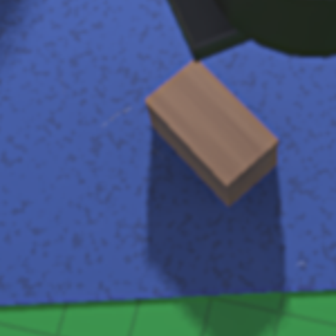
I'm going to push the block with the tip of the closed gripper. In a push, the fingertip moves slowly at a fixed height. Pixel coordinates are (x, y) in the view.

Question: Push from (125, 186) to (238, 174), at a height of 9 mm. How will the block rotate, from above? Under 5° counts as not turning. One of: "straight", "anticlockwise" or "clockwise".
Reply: anticlockwise
